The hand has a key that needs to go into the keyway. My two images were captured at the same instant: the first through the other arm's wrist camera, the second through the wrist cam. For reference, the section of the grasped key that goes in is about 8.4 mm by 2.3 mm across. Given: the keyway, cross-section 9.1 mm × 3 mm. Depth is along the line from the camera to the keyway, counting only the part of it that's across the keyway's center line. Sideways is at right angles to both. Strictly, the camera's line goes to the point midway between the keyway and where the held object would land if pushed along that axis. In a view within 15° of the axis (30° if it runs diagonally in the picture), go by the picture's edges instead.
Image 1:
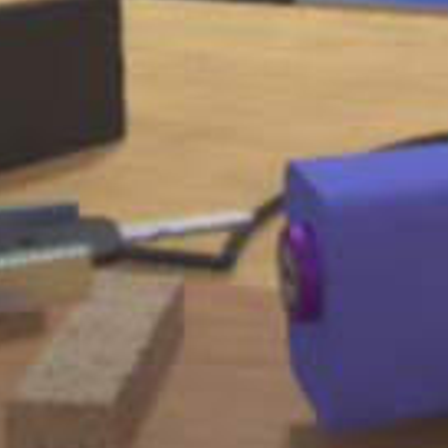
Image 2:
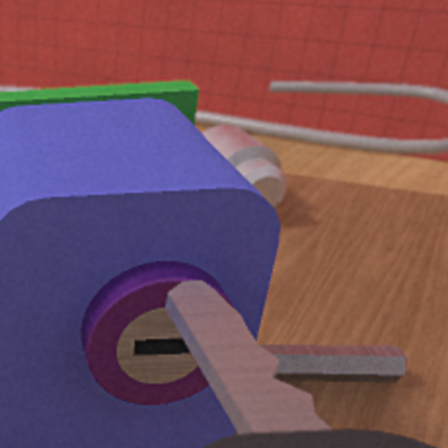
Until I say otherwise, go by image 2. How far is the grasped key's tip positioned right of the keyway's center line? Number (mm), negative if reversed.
7.1
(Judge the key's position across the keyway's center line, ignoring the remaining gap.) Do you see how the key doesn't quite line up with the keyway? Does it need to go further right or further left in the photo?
It needs to go further left.
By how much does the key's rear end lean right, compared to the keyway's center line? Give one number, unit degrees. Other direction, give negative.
2
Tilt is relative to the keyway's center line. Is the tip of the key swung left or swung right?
It's swung left.
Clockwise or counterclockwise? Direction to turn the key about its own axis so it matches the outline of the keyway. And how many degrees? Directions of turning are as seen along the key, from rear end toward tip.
counterclockwise, 2°
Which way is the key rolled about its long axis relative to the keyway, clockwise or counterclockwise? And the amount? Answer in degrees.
clockwise, 2°
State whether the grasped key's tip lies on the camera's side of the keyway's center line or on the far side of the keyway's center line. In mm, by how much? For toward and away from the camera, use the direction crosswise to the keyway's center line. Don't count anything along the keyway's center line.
camera's side, 13.2 mm
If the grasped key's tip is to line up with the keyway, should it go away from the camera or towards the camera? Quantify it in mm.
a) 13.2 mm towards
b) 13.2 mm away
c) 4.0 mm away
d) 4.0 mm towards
b
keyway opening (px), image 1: [288, 274]
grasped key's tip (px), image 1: [252, 219]
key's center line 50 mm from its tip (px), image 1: [44, 247]
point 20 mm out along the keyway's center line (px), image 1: [209, 284]
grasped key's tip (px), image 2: [191, 288]
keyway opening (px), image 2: [162, 346]
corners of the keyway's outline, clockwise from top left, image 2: [134, 339], [193, 337], [190, 353], [132, 355]
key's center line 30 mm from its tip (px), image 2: [285, 428]
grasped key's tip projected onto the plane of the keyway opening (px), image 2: [174, 259]
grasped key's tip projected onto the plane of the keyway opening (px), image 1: [286, 215]
